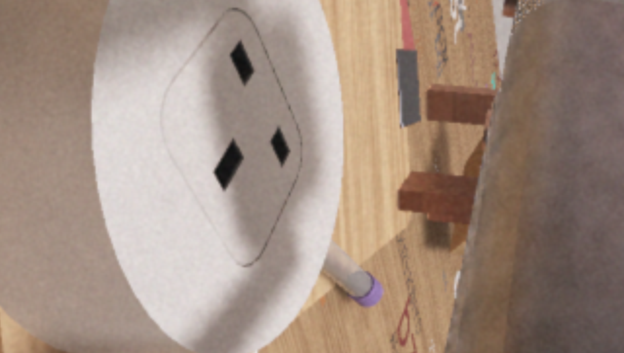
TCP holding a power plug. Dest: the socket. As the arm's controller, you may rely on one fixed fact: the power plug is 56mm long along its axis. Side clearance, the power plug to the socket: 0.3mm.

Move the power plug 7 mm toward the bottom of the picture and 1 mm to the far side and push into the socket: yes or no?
No. That move goes the wrong way. Swing the power plug's tail end 7 degrees toward the top of the picture, pivoting on its tip. Twist it 20 degrees counterclockwise, as seen from its tail end. Shift the power plug 7 mm toward the top of the picture and 1 mm to the far side. Then guide it straight in.

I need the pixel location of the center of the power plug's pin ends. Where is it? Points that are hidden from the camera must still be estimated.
(414, 172)

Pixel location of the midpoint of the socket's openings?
(244, 137)

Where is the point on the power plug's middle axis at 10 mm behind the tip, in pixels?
(467, 177)

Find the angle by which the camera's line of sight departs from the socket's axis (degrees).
61 degrees

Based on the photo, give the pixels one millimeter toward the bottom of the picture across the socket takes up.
5.1

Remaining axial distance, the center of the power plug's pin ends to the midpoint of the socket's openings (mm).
34 mm

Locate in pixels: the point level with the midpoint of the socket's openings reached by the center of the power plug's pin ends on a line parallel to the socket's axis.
(242, 176)

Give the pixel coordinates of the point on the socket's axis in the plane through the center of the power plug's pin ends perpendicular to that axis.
(415, 133)
